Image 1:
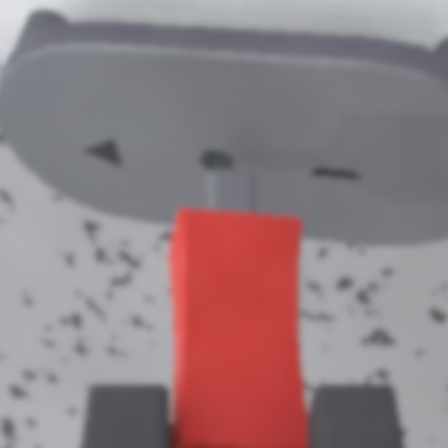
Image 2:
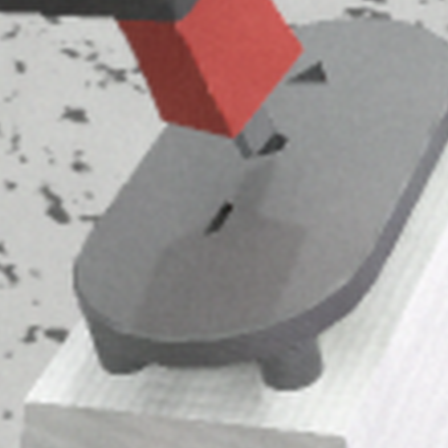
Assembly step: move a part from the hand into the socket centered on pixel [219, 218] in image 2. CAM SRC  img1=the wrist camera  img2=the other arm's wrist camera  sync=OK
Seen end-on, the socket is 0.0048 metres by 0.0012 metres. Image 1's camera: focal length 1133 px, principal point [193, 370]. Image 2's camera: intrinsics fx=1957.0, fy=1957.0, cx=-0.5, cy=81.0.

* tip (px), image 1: [232, 172]
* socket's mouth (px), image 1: [335, 173]
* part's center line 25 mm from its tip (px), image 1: [236, 419]
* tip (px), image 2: [261, 141]
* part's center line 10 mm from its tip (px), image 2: [219, 60]
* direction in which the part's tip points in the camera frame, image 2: [0.44, 0.70, 0.56]
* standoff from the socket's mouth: 0.14 cm
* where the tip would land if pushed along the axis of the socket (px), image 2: [265, 154]
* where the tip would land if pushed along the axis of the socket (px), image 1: [235, 161]
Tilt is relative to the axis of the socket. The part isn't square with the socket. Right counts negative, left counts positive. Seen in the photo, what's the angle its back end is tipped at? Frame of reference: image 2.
10°
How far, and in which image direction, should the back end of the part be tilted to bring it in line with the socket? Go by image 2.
10° to the right
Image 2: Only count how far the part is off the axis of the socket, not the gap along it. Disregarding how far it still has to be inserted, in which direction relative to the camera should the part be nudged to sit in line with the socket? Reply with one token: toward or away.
toward
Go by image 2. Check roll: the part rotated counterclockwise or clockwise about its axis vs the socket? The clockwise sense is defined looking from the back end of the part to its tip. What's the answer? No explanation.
clockwise
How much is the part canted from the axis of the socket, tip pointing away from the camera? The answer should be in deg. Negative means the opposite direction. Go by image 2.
9
